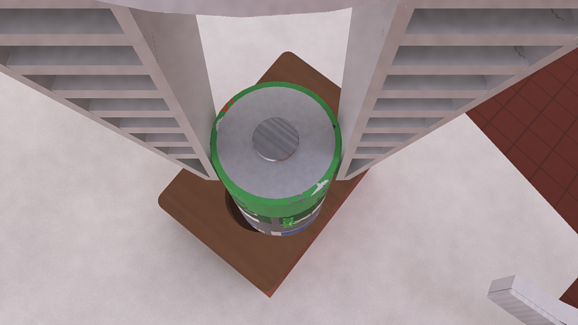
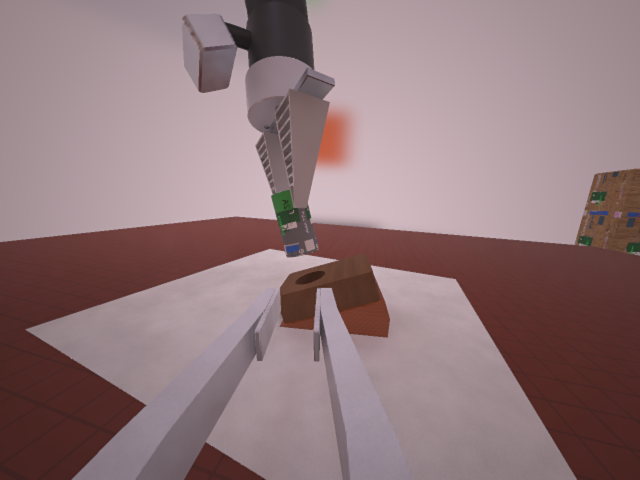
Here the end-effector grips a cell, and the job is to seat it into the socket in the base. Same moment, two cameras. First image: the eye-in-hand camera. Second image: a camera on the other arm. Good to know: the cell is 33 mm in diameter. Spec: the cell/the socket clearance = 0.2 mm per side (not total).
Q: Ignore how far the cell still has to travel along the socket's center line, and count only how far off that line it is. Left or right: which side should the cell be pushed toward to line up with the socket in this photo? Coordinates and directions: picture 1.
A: left
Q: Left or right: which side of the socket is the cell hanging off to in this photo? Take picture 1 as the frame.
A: right
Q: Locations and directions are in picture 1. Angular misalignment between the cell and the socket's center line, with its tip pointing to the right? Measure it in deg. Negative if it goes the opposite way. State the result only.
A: 0
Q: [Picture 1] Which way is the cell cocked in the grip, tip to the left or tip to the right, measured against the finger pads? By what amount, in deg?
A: 0 degrees
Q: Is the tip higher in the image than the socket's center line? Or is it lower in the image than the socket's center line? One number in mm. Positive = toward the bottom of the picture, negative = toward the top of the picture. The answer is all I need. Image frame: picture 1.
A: 3.1
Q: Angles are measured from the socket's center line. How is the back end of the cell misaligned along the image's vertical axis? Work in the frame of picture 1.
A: Tilted up
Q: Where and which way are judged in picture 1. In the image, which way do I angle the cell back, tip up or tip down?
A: Tip up
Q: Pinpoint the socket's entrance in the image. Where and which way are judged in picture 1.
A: (261, 195)
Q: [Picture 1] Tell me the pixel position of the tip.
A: (280, 193)
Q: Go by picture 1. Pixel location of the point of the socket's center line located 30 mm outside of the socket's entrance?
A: (257, 185)
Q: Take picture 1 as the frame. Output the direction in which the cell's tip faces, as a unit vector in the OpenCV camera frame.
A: [0.00, 0.29, 0.96]
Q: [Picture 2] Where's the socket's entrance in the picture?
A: (310, 277)
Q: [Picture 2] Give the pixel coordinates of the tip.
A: (302, 253)
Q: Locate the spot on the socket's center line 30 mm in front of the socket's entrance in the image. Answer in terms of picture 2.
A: (301, 251)
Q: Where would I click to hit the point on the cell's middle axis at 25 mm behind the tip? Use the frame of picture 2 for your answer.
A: (296, 228)
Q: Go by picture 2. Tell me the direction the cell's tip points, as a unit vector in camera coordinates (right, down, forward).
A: [0.23, 0.97, 0.10]
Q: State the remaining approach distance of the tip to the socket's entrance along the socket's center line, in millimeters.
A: 29.3 mm
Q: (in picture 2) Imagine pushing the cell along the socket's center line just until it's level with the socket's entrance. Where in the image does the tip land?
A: (311, 279)
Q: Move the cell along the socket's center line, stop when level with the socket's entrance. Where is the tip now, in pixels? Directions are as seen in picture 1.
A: (281, 202)
